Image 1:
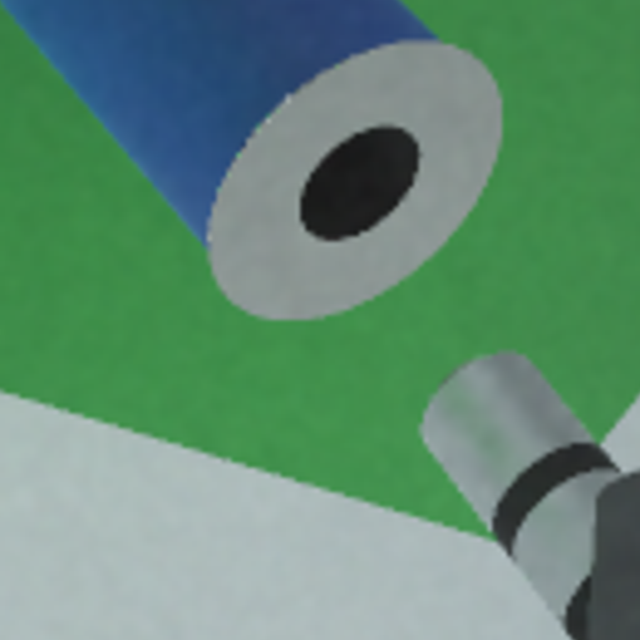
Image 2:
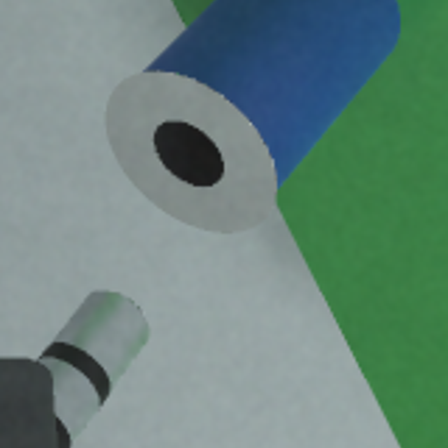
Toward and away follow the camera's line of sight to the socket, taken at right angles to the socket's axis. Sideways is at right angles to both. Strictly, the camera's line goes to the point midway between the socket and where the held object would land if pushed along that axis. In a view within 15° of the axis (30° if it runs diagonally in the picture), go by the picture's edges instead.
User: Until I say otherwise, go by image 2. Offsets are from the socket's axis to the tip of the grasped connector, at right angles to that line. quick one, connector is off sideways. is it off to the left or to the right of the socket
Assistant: to the right
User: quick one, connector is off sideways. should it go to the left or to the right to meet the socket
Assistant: to the left
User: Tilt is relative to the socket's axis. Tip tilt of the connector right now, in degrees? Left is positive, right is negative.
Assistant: +3°
